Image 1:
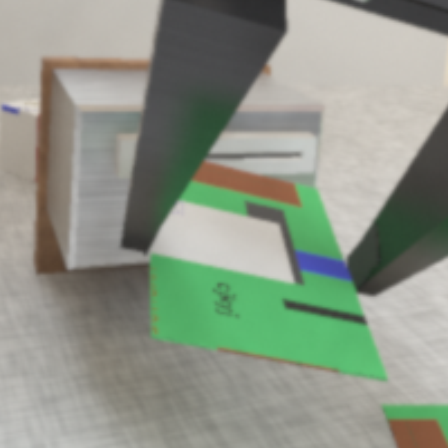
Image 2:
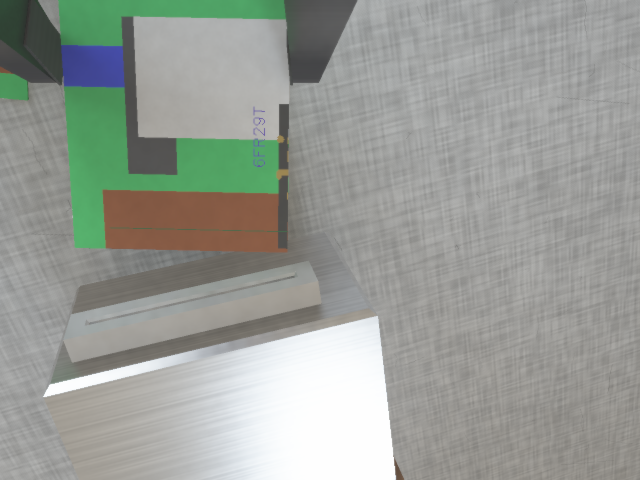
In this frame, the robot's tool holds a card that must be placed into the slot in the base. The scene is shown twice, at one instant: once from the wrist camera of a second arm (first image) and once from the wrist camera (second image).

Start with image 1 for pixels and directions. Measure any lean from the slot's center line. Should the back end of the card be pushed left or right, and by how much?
Right, 13°
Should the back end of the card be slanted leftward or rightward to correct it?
It should be slanted rightward.
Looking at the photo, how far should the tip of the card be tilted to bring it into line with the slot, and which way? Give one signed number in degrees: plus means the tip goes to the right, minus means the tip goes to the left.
-13°
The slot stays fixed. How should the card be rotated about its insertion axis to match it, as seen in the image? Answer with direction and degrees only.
counterclockwise 12 degrees
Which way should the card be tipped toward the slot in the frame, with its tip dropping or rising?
dropping
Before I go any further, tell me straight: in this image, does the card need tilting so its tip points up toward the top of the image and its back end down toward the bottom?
No
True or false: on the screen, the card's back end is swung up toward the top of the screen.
False
